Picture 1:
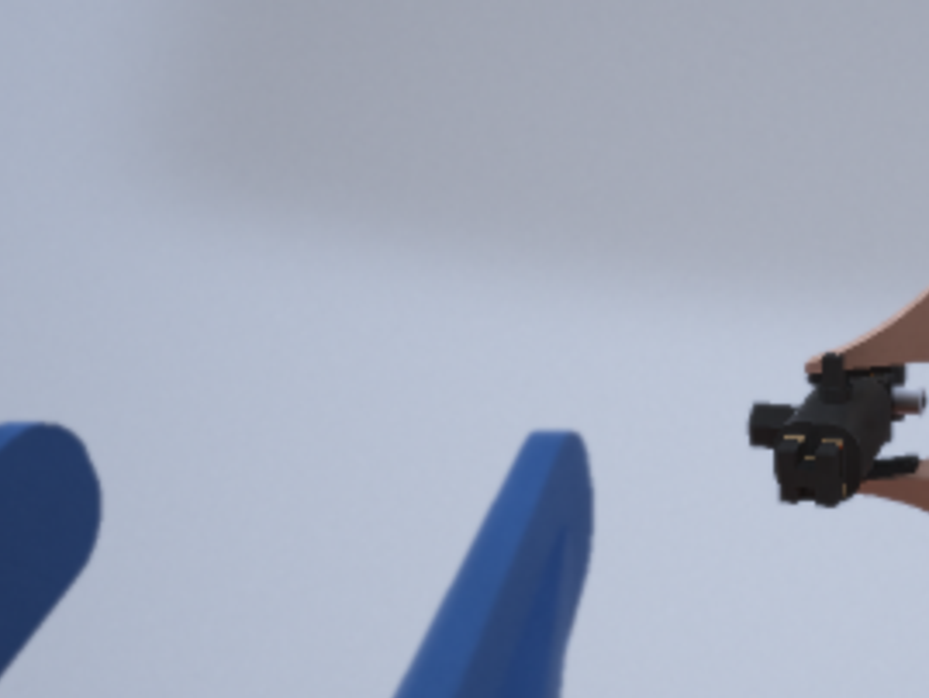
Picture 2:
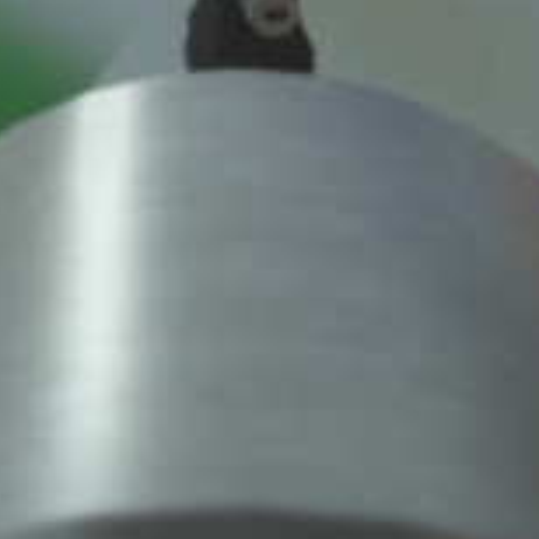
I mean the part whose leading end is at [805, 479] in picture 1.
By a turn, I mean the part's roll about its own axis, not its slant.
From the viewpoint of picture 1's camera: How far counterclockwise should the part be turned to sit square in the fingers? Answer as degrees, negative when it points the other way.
13

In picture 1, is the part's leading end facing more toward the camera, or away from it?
toward
